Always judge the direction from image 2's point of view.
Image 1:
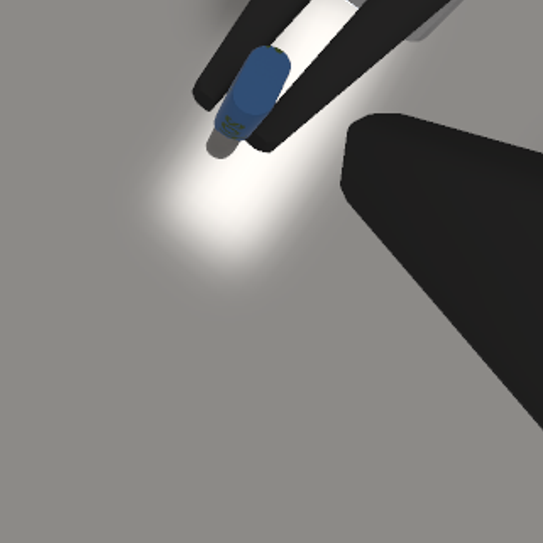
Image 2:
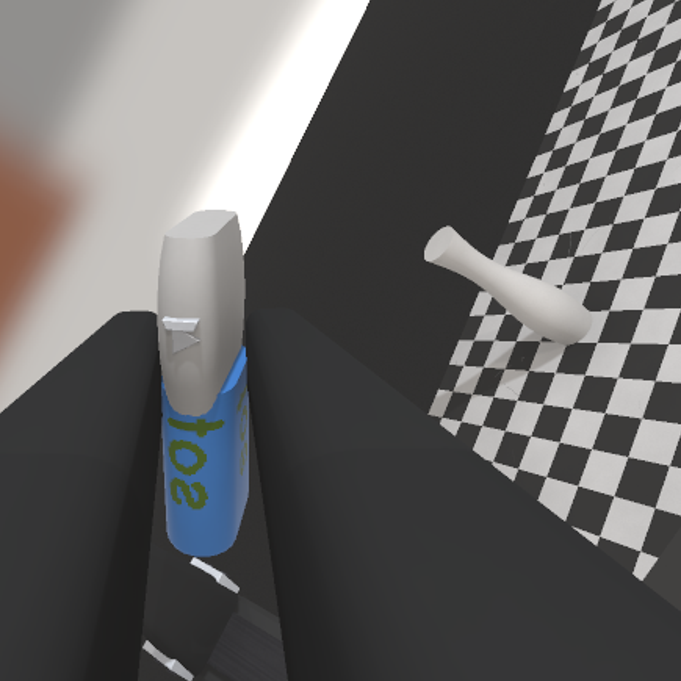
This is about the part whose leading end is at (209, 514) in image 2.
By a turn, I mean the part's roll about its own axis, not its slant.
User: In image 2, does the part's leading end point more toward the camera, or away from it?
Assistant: away
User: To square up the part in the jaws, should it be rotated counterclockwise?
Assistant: yes
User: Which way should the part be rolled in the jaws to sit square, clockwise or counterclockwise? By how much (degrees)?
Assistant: counterclockwise, 14°
